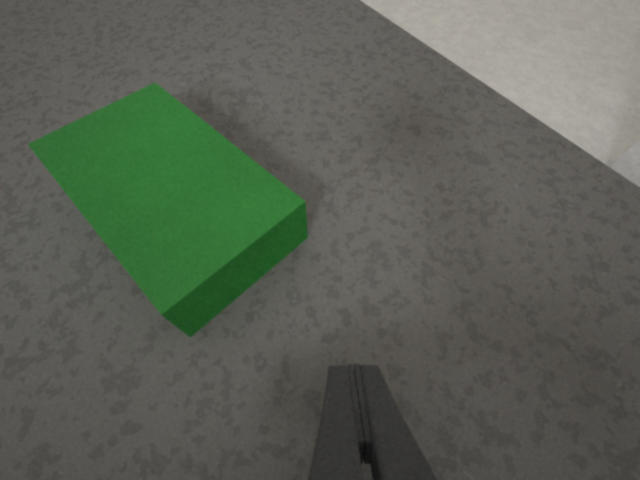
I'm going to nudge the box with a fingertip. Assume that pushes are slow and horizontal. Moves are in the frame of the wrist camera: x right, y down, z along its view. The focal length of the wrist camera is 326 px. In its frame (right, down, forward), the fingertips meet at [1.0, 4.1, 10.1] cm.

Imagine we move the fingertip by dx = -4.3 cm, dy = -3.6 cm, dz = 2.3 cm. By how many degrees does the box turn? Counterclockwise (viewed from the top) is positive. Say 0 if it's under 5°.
0
